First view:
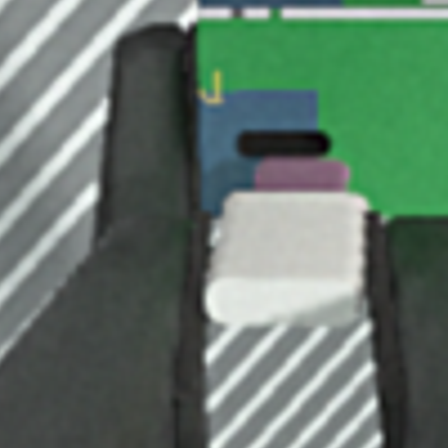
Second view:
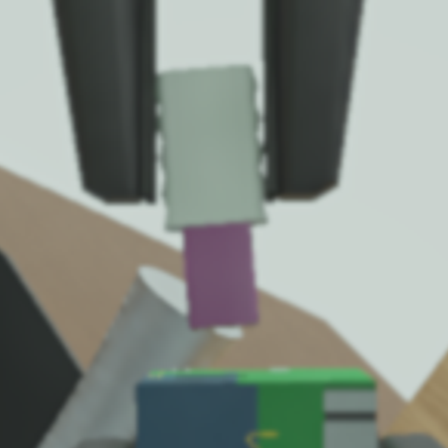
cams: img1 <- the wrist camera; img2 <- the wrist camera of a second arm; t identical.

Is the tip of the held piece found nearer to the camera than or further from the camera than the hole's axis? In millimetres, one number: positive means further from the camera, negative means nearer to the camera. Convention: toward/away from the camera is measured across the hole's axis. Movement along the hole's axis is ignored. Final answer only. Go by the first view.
-0.3

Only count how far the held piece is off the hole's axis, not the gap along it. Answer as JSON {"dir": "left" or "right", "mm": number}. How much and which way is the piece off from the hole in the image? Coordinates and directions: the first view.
{"dir": "right", "mm": 2.0}

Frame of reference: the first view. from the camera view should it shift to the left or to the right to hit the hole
to the left

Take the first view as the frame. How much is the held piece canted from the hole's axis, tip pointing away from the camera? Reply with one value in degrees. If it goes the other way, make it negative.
9
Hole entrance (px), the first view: x=283, y=143
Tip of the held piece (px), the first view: x=303, y=169
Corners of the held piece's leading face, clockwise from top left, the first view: x=261, y=158, x=346, y=160, x=346, y=180, x=261, y=179
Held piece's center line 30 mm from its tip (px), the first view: x=285, y=283
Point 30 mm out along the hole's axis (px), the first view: x=283, y=296
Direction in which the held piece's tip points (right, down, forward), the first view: [0.06, -0.35, 0.93]
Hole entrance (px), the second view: x=209, y=376
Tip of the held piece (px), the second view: x=224, y=327
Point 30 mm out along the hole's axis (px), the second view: x=205, y=141
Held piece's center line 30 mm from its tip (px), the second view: x=207, y=102
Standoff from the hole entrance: 6.3 mm
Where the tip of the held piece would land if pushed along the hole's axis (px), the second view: x=224, y=376
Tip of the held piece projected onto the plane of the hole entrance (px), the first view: x=303, y=141
